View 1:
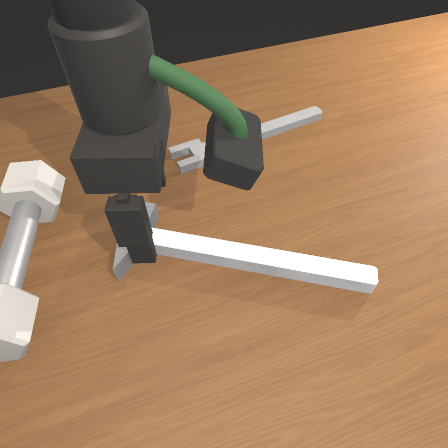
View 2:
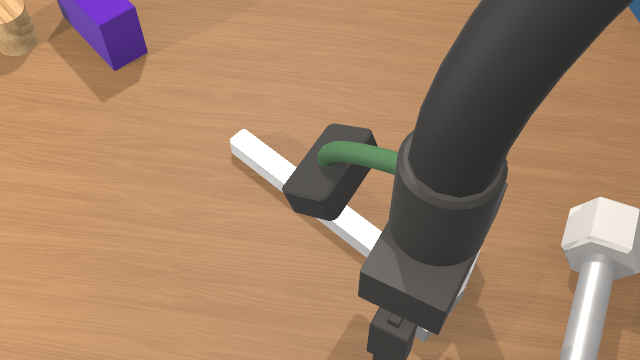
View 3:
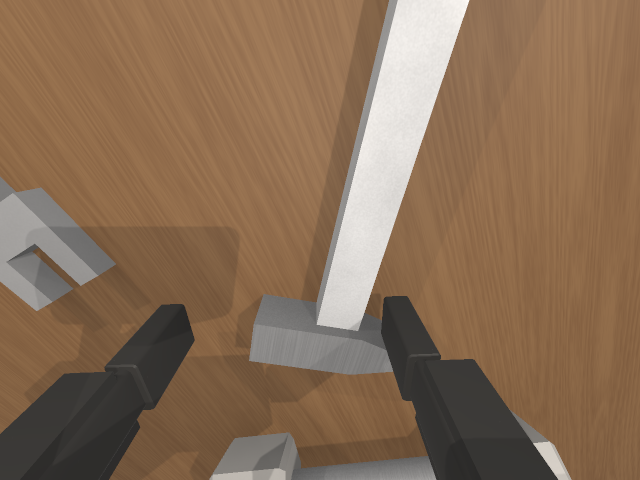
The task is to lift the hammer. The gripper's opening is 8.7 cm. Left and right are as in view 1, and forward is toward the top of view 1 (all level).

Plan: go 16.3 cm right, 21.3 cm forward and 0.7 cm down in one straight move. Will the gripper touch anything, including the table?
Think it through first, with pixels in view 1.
Path of the gripper's tip: (150, 218) to (288, 103)
Height above the table: 1.3 cm to 0.6 cm
After 0.9 cm, a finger hits the hammer at (162, 245).
Answer: Yes.
